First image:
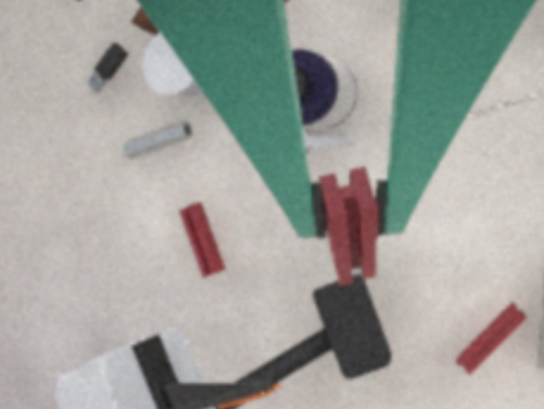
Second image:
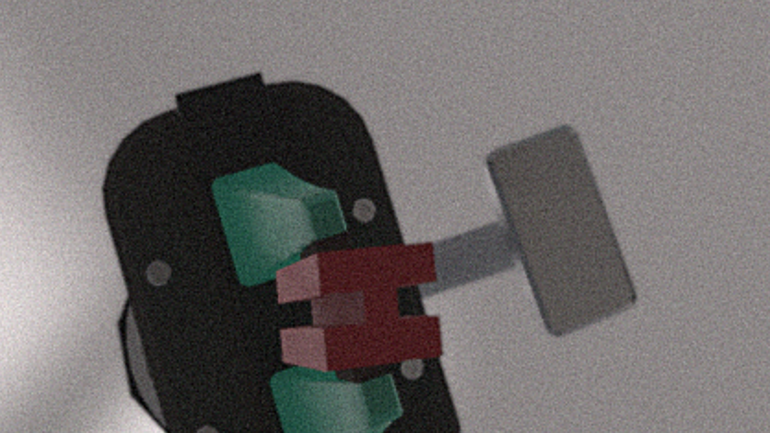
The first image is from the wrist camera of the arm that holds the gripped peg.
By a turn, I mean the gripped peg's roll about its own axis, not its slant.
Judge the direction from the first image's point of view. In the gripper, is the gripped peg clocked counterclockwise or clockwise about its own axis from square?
Counterclockwise
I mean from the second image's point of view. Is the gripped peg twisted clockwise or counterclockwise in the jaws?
Clockwise
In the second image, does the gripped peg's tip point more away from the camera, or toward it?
Toward
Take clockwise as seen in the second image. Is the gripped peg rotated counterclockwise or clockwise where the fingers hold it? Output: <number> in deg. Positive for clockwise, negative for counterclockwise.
12
